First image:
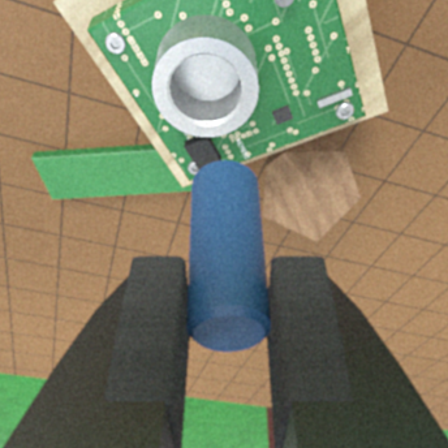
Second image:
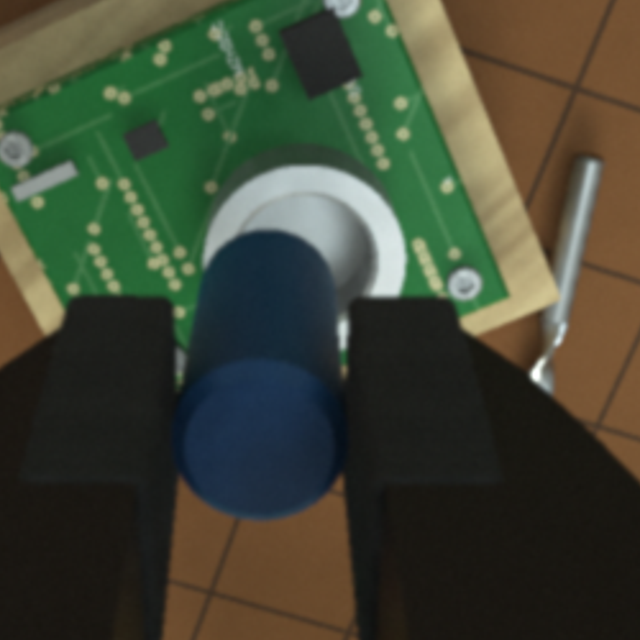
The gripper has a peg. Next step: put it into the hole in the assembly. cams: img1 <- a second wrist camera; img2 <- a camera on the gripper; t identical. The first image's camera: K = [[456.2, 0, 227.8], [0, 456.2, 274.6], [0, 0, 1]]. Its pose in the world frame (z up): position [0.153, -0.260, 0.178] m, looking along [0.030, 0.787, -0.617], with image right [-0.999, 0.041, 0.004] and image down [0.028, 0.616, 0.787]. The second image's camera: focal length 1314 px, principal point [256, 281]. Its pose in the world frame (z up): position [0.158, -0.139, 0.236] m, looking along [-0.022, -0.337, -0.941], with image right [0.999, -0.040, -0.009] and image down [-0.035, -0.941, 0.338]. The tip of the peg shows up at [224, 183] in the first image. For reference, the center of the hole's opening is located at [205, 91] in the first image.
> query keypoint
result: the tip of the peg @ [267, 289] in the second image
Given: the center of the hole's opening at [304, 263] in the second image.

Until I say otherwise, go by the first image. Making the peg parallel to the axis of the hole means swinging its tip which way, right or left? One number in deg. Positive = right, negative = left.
1
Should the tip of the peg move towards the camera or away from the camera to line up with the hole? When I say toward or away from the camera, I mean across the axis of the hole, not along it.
towards
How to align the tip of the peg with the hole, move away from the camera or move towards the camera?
towards
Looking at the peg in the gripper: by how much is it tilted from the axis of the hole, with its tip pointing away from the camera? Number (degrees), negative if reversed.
-1
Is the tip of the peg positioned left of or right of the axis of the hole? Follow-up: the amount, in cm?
right, 0.53 cm
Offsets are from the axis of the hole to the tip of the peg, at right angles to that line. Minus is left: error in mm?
5.3 mm
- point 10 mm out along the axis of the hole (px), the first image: [204, 113]
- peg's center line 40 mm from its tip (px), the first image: [228, 333]
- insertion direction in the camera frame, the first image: [0.00, -0.79, 0.62]
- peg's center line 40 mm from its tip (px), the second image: [259, 446]
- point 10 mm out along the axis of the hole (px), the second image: [306, 288]
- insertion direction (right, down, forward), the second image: [0.01, -0.34, 0.94]
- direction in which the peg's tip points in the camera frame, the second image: [0.03, -0.33, 0.94]
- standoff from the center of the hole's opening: 2.83 cm
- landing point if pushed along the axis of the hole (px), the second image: [267, 217]
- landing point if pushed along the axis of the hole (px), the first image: [225, 114]
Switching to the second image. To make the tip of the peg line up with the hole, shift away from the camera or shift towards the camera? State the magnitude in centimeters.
away, 0.68 cm
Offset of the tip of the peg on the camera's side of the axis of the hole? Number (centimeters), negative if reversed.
0.68
